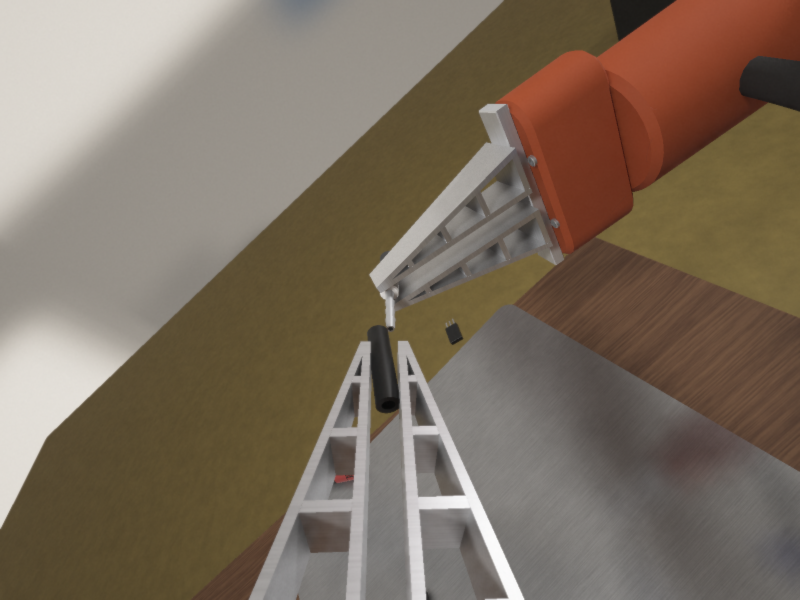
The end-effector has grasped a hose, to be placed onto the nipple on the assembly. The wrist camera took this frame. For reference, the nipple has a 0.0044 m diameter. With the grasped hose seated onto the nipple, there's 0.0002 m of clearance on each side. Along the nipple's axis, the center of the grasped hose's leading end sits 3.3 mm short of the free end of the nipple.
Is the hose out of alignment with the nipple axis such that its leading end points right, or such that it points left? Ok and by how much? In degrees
left, 6°
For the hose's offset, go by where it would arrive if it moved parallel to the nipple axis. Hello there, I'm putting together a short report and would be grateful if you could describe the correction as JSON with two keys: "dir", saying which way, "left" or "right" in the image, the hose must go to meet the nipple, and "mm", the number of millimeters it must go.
{"dir": "right", "mm": 6}
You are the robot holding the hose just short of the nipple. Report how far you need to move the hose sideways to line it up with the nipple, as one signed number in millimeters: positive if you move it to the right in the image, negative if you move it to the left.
+6 mm
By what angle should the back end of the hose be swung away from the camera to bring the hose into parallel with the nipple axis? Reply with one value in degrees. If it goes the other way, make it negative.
-1
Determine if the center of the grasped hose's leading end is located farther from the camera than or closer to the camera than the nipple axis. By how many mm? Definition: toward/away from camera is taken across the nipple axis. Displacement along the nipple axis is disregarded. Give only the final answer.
closer, 1 mm
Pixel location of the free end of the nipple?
[390, 328]
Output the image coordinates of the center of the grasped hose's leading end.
[377, 332]
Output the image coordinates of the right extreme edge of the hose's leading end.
[387, 331]
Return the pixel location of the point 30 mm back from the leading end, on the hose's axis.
[386, 389]
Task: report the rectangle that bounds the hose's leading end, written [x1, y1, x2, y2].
[367, 324, 387, 340]
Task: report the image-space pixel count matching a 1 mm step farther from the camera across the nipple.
1.8
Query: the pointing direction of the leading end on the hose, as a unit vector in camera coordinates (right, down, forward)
[-0.15, -0.60, 0.79]
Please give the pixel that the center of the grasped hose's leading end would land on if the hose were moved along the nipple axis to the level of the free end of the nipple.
[377, 327]
